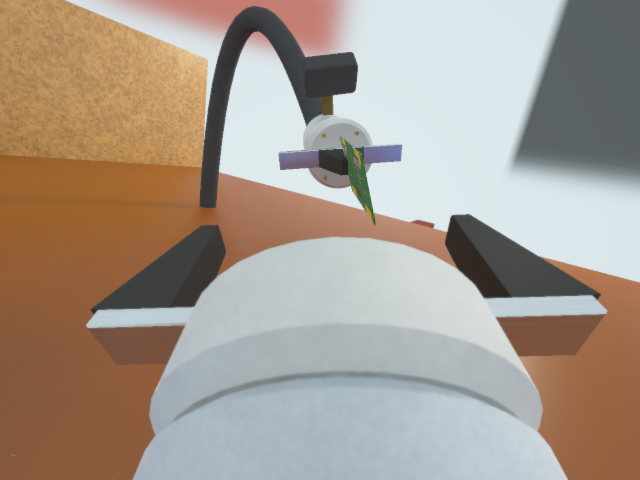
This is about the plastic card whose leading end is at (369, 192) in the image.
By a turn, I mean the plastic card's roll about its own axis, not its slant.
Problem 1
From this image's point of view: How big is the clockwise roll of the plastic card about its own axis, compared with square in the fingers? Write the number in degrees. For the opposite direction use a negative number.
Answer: -12.3

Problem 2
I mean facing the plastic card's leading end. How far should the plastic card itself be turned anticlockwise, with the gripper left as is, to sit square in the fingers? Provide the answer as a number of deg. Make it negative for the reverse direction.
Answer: -12.3

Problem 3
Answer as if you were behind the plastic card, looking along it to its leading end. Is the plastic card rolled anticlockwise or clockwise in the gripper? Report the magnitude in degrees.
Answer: 12.3° clockwise

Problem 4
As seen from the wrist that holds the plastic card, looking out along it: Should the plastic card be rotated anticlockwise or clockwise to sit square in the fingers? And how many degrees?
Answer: 12.3° anticlockwise
